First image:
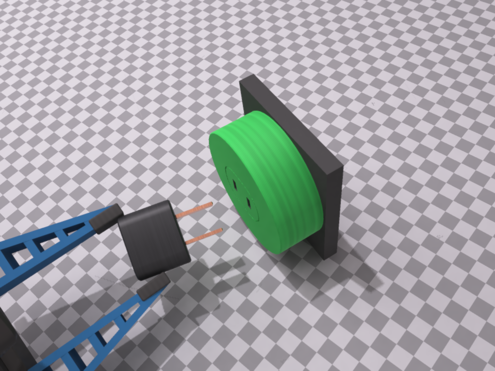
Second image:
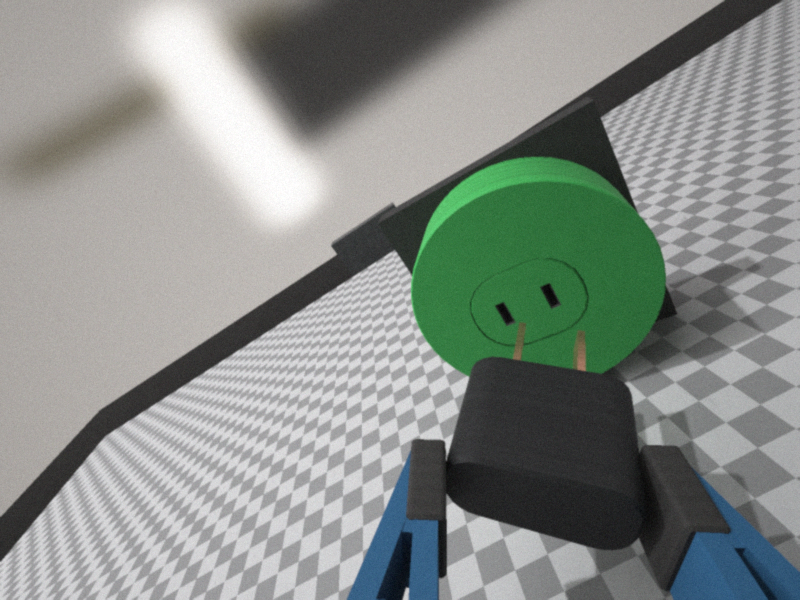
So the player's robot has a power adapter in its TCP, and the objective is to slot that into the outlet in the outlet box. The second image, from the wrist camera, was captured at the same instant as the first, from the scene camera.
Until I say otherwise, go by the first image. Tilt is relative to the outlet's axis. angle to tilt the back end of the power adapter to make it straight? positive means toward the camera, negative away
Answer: +5°
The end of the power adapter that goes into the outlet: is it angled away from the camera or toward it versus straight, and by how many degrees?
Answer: Toward the camera, 5°
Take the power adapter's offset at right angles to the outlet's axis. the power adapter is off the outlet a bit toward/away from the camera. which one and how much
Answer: toward, 1.5 mm
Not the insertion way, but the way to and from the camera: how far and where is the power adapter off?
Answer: 1.5 mm too close to the camera
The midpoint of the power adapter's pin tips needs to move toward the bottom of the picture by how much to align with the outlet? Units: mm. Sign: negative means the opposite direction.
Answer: -3.6
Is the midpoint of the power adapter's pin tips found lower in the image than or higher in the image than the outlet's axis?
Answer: lower
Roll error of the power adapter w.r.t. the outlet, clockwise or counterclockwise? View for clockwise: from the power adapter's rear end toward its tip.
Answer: clockwise
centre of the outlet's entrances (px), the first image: [241, 194]
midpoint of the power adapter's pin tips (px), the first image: [217, 216]
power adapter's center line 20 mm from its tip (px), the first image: [176, 232]
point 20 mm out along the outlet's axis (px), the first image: [204, 214]
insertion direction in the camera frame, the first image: [0.85, -0.47, 0.23]
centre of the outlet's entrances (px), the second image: [527, 305]
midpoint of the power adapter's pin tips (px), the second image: [549, 336]
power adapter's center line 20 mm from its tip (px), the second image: [544, 400]
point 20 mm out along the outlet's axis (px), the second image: [534, 351]
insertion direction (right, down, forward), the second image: [0.17, -0.51, 0.84]
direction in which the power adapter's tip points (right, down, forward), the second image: [0.32, -0.57, 0.75]
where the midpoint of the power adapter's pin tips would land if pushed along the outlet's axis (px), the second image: [542, 301]
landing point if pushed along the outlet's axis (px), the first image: [246, 200]
